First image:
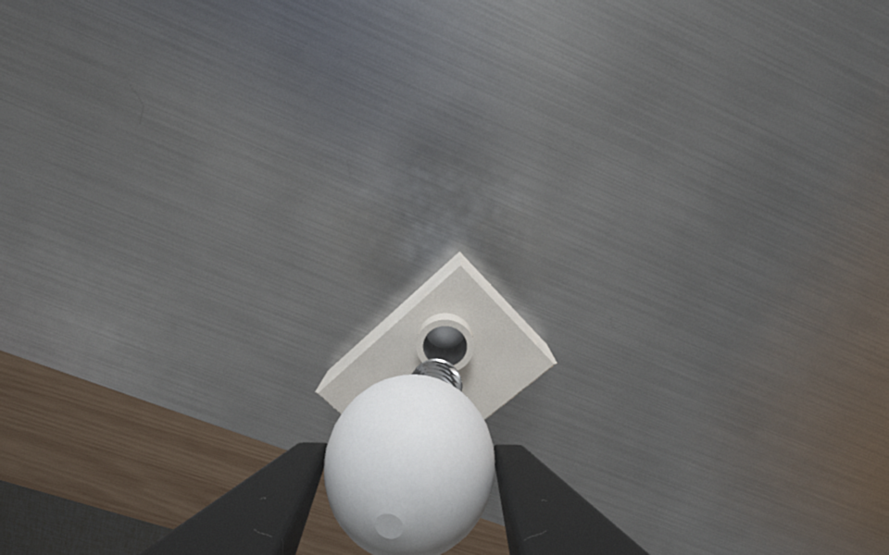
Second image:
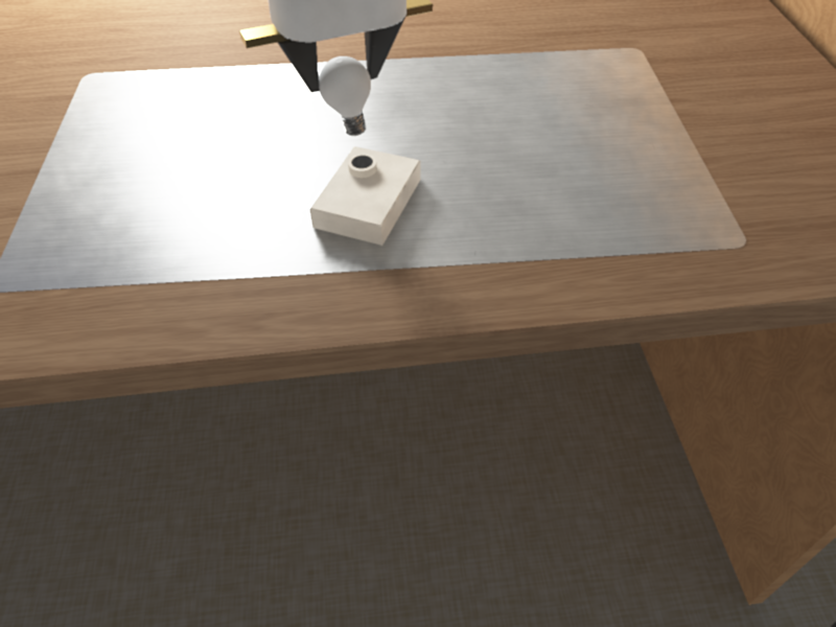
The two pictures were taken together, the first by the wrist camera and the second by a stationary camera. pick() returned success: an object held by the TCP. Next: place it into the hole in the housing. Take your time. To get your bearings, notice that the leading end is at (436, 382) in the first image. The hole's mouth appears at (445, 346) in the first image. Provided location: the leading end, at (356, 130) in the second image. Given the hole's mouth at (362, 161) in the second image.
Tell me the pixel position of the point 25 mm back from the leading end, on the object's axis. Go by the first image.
(422, 425)
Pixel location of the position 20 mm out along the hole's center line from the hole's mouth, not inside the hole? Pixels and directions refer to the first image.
(444, 371)
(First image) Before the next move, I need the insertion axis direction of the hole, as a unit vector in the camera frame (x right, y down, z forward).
[0.01, -0.26, 0.97]
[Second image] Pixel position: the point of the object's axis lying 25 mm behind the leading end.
(348, 101)
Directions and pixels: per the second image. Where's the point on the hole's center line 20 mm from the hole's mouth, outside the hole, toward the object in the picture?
(360, 140)
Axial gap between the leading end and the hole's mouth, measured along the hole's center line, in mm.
30 mm
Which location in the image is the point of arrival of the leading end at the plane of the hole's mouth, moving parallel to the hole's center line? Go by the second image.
(358, 161)
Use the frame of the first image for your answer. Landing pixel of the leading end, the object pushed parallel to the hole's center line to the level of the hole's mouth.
(439, 343)
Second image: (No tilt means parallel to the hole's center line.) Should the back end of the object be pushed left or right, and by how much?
Right, 7.5°
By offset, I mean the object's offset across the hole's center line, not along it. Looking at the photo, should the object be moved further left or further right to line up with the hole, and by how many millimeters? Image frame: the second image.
Further right, 3 mm
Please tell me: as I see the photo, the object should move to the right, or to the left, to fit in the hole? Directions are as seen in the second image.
To the right
